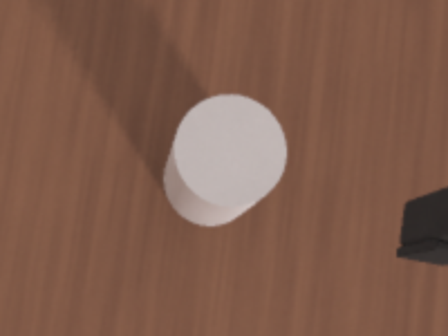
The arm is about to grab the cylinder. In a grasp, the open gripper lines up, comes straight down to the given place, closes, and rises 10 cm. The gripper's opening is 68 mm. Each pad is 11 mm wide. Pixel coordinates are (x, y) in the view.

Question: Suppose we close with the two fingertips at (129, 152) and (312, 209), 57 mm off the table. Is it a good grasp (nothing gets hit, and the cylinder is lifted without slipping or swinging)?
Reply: Yes
